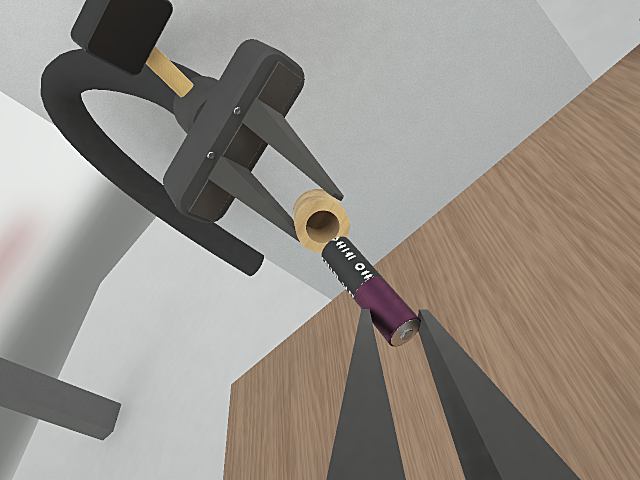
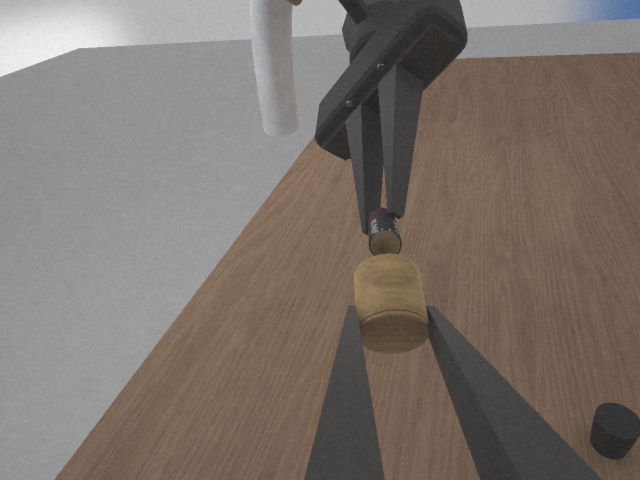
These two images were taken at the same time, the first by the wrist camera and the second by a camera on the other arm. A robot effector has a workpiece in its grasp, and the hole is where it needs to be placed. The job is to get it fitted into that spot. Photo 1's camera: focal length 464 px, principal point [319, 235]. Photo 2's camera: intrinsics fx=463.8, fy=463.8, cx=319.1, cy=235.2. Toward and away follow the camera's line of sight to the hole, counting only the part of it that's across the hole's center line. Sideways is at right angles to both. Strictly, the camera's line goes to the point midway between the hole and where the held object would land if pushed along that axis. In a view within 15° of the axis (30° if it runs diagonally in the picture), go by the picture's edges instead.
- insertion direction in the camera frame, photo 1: [-0.11, -0.29, 0.95]

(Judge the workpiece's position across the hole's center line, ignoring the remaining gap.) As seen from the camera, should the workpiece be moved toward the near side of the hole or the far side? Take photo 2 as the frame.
near

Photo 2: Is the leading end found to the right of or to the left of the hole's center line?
right
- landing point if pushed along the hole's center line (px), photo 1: [329, 235]
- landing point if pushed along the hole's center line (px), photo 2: [389, 283]
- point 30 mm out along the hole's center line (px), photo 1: [331, 246]
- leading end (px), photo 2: [385, 244]
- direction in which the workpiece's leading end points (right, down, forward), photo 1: [-0.48, -0.58, 0.66]
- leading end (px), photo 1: [335, 249]
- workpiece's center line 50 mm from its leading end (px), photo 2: [381, 220]
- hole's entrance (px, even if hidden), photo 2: [386, 275]

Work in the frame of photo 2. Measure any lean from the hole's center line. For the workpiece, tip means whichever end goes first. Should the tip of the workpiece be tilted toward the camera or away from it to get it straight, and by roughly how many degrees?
Away from the camera, 32°

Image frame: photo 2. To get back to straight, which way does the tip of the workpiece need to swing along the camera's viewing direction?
Away from the camera
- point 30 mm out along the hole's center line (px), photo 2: [380, 222]
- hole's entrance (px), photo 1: [322, 226]
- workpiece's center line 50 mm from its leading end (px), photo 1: [405, 333]

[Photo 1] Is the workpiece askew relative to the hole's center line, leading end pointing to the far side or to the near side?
near side
